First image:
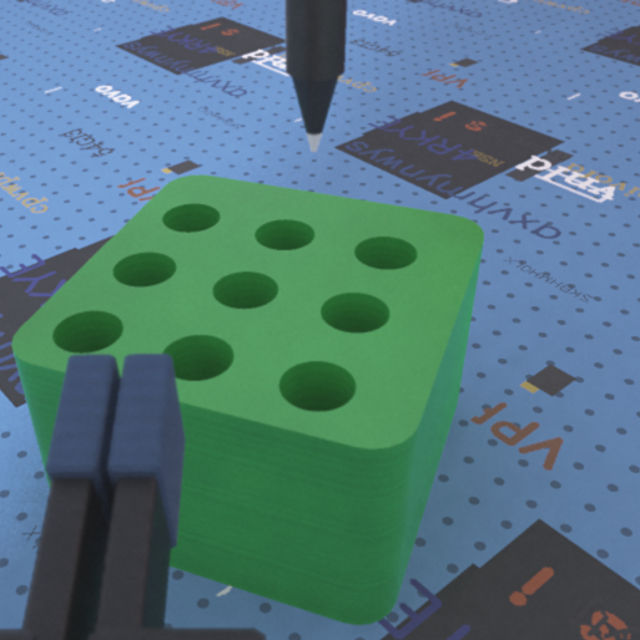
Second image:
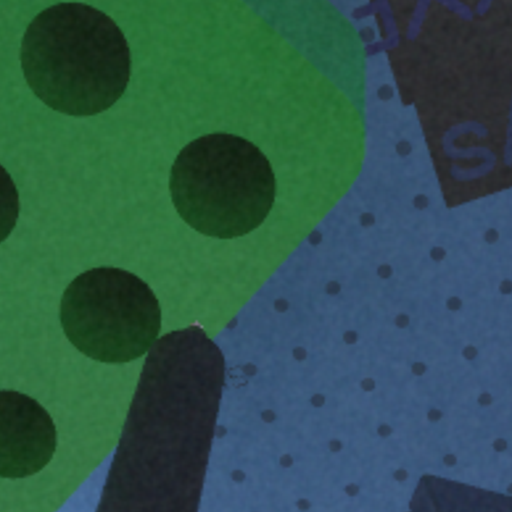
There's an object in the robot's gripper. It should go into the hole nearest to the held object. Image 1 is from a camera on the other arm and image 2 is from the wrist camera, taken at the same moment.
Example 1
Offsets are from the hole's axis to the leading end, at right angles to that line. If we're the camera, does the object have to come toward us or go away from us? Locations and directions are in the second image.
toward us

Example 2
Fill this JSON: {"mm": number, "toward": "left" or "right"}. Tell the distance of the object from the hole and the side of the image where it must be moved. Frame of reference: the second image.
{"mm": 1.3, "toward": "left"}
